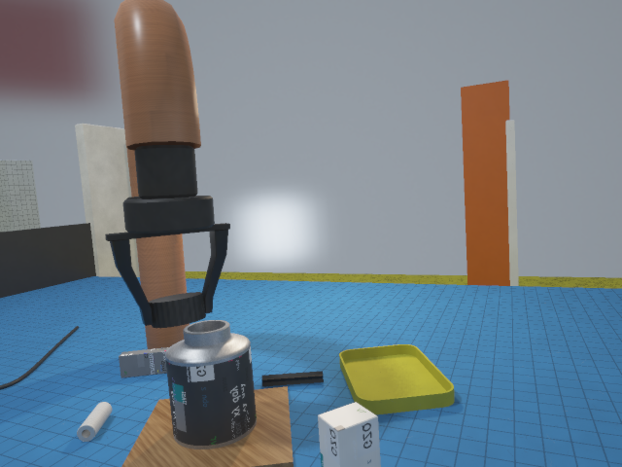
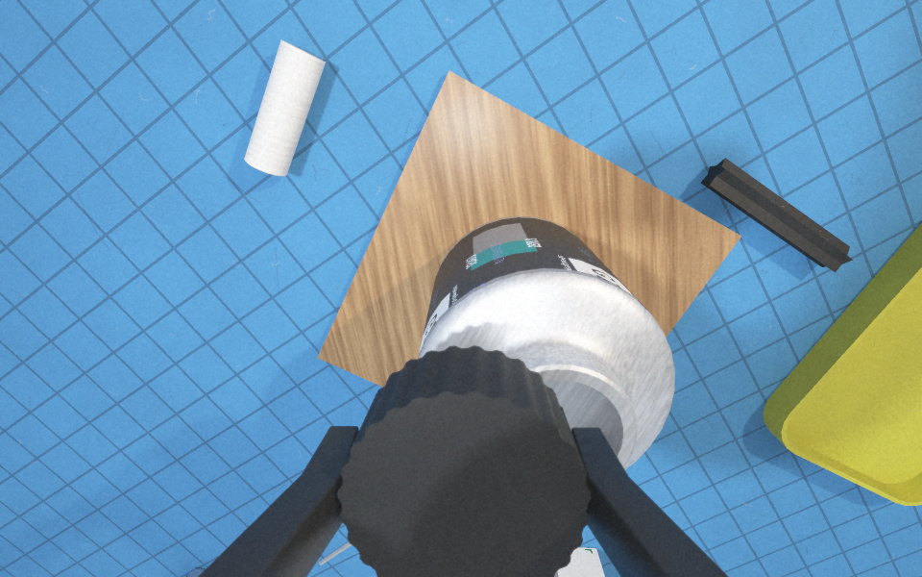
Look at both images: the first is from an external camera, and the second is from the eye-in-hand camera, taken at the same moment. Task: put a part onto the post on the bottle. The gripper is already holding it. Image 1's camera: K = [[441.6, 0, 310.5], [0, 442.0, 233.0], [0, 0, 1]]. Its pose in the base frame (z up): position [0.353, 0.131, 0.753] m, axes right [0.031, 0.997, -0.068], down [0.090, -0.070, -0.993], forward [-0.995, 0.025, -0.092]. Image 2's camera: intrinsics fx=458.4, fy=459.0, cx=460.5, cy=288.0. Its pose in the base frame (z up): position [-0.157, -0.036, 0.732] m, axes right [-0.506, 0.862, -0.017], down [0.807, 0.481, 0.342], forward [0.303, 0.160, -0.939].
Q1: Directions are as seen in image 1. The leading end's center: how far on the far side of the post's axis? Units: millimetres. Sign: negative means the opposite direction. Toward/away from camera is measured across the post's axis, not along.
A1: -1

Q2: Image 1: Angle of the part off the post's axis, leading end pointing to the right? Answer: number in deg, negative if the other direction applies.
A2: 3

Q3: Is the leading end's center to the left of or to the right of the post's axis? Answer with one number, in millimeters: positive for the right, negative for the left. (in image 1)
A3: -26

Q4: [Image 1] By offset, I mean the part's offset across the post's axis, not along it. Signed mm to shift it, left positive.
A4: -26 mm

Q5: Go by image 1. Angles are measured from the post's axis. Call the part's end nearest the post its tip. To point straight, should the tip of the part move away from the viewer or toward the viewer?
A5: away

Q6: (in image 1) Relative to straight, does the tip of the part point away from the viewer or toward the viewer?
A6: toward

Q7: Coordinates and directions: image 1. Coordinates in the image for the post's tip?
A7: [206, 326]

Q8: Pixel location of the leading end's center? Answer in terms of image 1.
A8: [179, 321]

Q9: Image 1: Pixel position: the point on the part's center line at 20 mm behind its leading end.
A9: [176, 301]

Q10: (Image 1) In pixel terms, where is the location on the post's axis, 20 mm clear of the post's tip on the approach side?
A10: [204, 307]

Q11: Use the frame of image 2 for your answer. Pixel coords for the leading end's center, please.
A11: [466, 440]

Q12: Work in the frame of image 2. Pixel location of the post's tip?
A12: [554, 439]

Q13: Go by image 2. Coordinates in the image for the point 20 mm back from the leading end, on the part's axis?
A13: [463, 492]

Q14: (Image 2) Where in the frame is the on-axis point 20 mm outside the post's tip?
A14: [569, 492]

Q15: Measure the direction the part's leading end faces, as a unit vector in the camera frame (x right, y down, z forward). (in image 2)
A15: [0.03, -0.24, 0.97]

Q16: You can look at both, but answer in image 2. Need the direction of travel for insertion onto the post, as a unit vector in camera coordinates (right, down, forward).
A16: [0.02, -0.34, 0.94]

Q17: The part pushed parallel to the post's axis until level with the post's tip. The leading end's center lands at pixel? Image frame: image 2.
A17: [466, 418]

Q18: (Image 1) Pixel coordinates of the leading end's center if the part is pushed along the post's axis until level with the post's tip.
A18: [180, 330]

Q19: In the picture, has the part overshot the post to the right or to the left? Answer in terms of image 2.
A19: It has overshot to the left.
